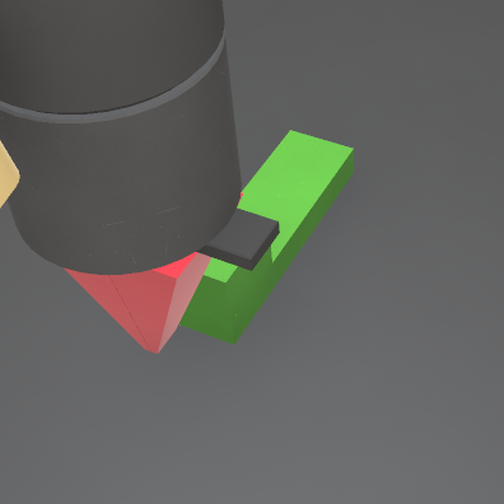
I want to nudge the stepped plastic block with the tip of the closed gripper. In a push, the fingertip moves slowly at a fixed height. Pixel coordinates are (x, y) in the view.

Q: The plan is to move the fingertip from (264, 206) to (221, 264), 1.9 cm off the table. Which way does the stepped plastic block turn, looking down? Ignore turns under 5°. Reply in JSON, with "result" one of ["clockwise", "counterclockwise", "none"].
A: {"result": "none"}
